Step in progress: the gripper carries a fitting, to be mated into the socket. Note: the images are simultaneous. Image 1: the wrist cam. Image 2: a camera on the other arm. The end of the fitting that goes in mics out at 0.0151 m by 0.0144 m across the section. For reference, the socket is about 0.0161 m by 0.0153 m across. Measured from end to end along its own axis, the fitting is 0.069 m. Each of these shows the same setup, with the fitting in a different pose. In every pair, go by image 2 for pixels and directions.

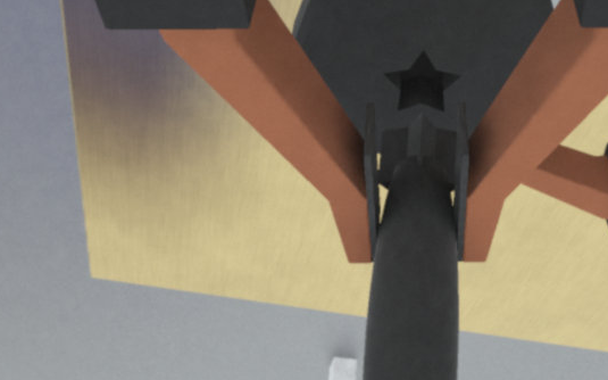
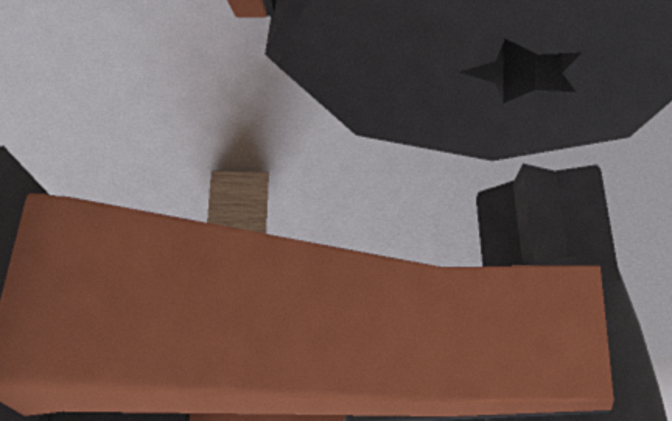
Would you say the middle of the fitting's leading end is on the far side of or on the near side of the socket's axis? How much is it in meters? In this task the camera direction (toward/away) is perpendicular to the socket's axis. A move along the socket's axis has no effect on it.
0.0001 m to the far side
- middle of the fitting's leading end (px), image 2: (543,184)

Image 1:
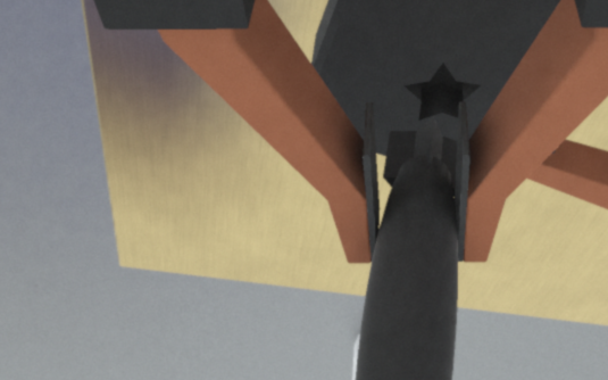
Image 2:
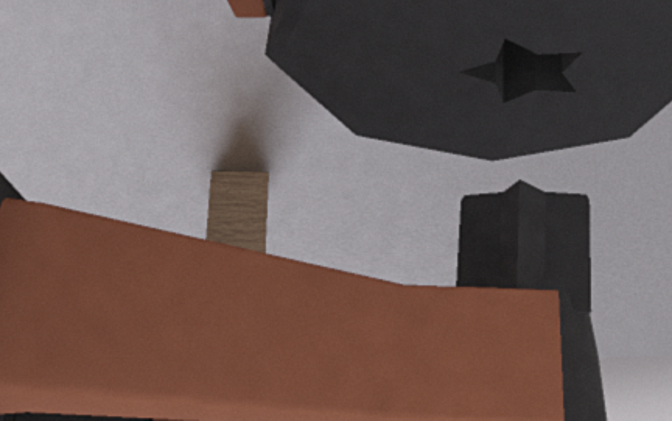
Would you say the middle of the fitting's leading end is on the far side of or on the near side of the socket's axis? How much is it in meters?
0.0036 m to the far side
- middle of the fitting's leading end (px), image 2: (526,201)

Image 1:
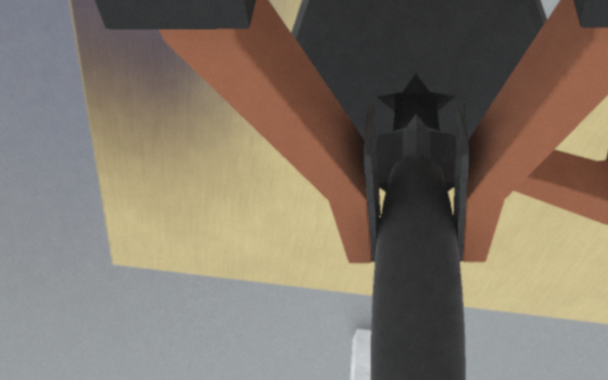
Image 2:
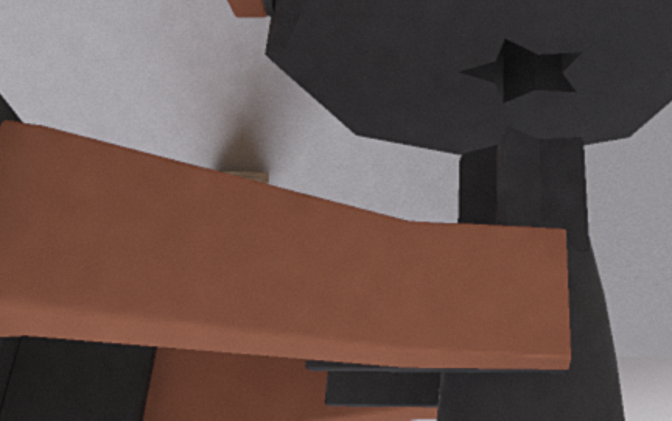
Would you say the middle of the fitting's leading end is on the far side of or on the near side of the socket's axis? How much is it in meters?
0.0000 m
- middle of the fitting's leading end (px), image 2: (526,153)
